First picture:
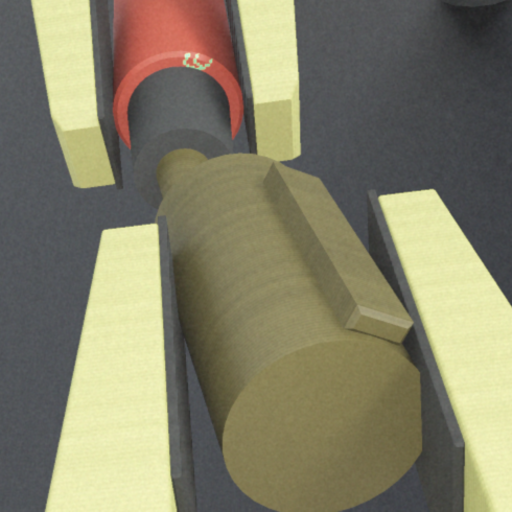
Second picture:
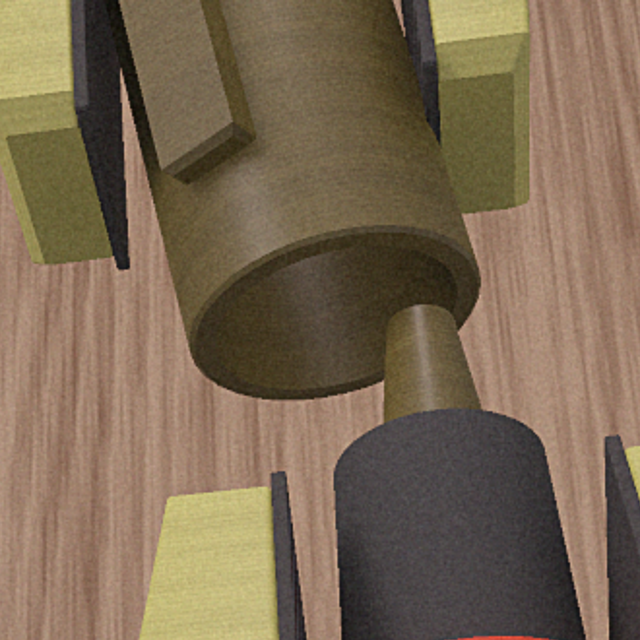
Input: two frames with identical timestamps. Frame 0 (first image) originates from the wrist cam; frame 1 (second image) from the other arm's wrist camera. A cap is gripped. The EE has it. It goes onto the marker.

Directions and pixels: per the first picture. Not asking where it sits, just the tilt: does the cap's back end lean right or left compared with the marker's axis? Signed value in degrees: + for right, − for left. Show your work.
Leading end at [233, 226]
30 mm back along its center line: [301, 373]
If it were straight, that would be at [259, 400]
The difference has a component of 44.7 px right
At about 10.6 px/mm, that's 44.7 / 10.6 = 4.2 mm
Its back end leans asin(4.2 / 30) = 8° that way, so its leading end points left
Final answer: 8
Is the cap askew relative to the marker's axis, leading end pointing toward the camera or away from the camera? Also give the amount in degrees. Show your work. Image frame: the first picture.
Leading end at [233, 226]
30 mm back along its center line: [301, 373]
If it were straight, that would be at [259, 400]
The difference has a component of 19.1 px toward the camera
At about 7.94 px/mm, that's 19.1 / 7.94 = 2.4 mm
Its back end leans asin(2.4 / 30) = 5° that way, so its leading end points away from the camera
Final answer: 5° away
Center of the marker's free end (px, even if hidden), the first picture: [188, 219]
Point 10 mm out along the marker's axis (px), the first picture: [192, 269]
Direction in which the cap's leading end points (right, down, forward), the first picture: [-0.14, -0.45, 0.88]
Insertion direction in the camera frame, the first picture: [-0.01, -0.54, 0.84]
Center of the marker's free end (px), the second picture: [420, 325]
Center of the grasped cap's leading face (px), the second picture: [336, 321]
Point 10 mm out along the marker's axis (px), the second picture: [403, 201]
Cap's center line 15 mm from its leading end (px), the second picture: [284, 134]
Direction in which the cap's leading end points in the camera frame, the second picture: [0.21, 0.87, -0.44]
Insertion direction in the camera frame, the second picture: [0.06, 0.86, -0.51]
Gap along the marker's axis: 1.6 mm
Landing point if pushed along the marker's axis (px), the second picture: [338, 341]
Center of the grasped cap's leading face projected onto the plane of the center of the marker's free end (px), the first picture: [232, 218]
